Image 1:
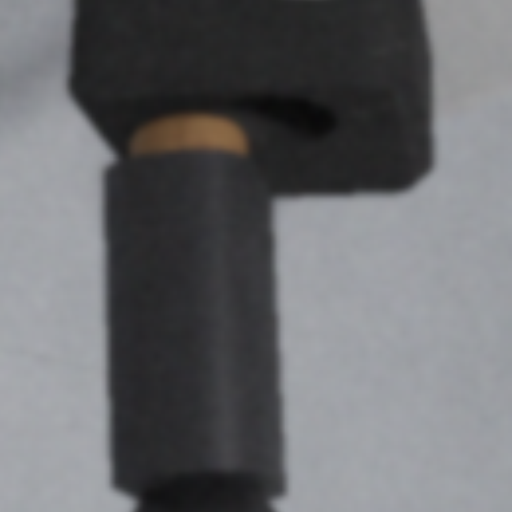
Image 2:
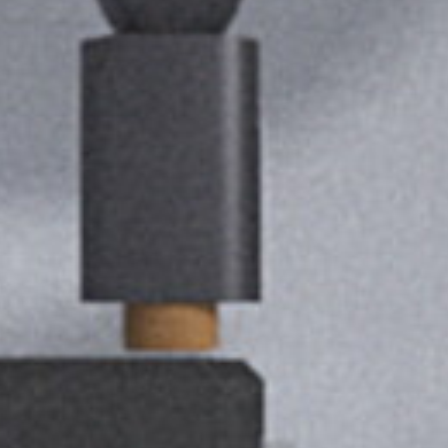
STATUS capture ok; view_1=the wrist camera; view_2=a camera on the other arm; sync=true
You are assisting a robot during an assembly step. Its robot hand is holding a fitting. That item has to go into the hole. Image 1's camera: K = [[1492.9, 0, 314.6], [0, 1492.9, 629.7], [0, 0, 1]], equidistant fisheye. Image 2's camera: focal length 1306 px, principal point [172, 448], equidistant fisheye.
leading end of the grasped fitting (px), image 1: [188, 136]
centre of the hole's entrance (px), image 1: [272, 121]
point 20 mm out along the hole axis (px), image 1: [269, 302]
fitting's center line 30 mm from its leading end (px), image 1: [198, 414]
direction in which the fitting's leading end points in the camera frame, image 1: [-0.05, -1.00, 0.06]
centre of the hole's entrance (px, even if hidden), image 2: [166, 360]
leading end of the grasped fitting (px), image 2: [171, 350]
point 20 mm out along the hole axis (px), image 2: [167, 190]
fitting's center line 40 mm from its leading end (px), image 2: [169, 30]
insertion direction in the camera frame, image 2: [-0.01, 1.00, 0.04]
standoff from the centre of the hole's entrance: 1.6 mm
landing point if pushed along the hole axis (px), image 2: [170, 363]
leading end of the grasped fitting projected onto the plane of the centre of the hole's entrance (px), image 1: [189, 123]

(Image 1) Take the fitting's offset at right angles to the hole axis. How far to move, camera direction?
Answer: 1.1 mm toward the camera.

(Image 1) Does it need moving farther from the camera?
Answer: No.

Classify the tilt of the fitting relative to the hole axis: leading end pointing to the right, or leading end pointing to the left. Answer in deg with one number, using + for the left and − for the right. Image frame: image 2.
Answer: -1

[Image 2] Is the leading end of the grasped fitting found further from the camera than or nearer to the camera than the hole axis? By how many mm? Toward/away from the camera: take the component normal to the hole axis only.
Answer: further, 8.8 mm

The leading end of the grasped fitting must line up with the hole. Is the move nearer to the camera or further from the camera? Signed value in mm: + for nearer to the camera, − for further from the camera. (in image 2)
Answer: 8.8
